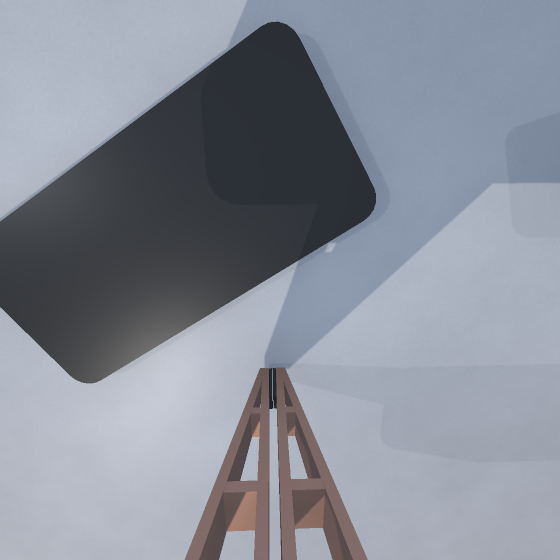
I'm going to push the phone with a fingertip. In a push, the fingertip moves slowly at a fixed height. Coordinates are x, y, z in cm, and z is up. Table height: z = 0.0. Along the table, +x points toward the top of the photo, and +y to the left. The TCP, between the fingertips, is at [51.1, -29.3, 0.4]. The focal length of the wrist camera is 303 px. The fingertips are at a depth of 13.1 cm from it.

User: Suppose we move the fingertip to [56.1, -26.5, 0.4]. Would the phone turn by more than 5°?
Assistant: No
